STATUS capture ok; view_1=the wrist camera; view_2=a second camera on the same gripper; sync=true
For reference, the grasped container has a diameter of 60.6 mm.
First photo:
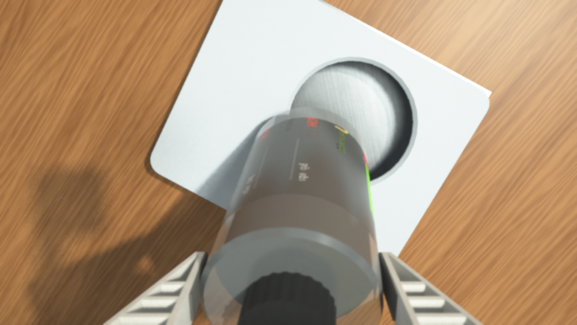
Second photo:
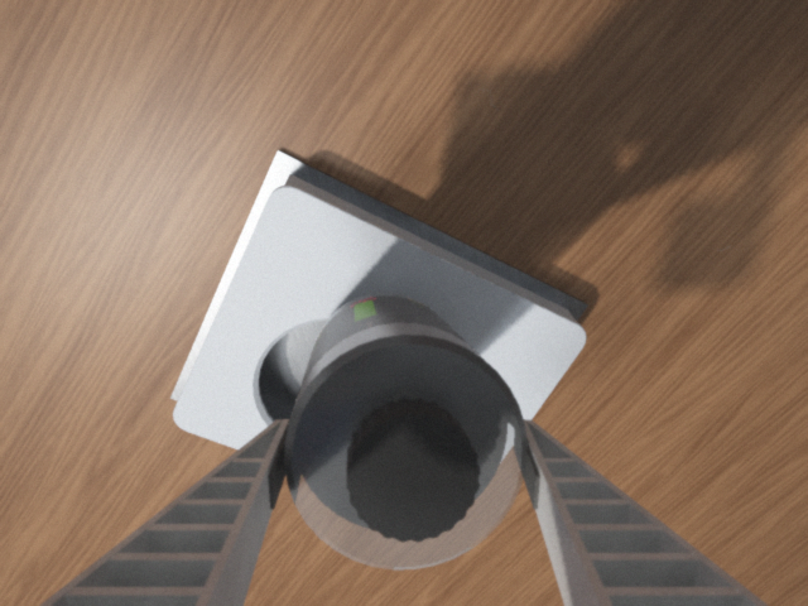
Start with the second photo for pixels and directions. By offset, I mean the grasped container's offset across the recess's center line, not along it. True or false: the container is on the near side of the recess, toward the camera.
True

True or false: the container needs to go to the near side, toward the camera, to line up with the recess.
False

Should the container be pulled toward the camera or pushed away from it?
pushed

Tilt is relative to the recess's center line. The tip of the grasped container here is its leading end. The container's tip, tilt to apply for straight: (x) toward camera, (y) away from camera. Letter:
x

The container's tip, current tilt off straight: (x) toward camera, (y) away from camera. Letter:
y

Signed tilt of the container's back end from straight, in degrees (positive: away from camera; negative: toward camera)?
-17°

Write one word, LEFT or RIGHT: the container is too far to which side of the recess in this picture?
RIGHT
